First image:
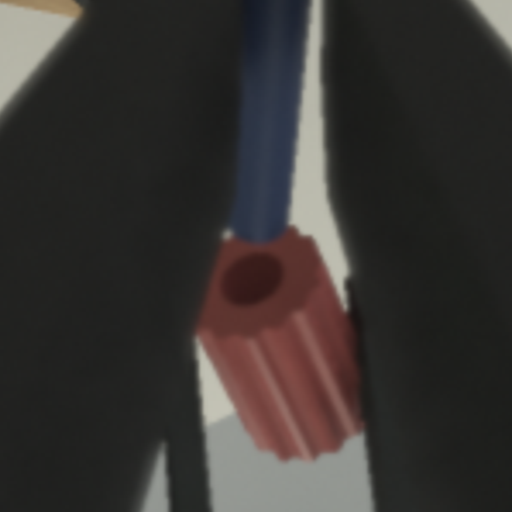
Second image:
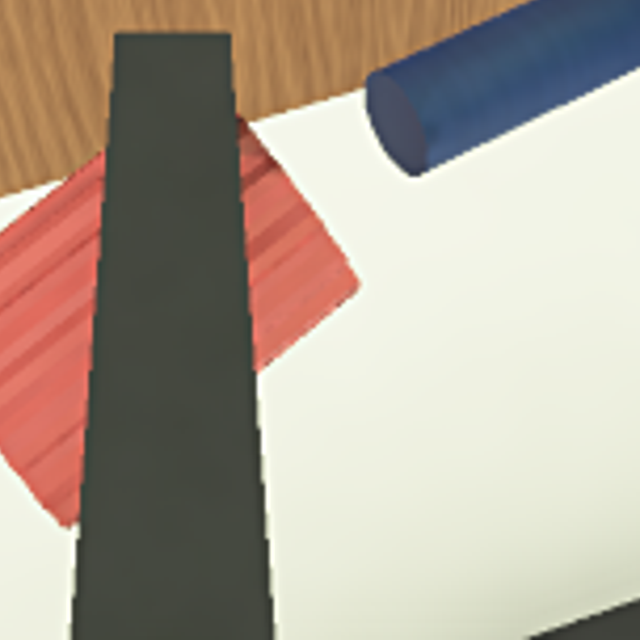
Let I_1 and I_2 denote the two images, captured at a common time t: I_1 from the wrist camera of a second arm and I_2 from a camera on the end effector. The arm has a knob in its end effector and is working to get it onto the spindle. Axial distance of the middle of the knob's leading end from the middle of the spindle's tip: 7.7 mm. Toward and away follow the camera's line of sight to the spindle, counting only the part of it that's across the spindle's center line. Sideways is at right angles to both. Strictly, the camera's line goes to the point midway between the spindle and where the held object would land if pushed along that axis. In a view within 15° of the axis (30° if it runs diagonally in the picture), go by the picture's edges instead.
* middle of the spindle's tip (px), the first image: x=256, y=219
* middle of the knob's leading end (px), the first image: x=251, y=278
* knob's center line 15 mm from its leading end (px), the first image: x=297, y=374
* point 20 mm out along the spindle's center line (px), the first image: x=243, y=366
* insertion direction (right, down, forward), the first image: [0.07, -0.83, -0.55]
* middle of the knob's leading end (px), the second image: x=278, y=180
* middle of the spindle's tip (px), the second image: x=394, y=124
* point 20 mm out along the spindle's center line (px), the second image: x=78, y=273
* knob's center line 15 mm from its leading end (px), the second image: x=56, y=358
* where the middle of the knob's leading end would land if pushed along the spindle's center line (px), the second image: x=394, y=125
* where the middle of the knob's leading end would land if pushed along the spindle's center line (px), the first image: x=257, y=219
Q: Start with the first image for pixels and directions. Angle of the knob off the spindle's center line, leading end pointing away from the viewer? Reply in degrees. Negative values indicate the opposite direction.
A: -4
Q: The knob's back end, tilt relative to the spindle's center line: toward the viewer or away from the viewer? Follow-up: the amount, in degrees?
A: away, 4 degrees
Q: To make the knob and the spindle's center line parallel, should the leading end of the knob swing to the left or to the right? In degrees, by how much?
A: right, 21 degrees
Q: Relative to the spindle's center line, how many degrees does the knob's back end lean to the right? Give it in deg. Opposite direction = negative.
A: 21
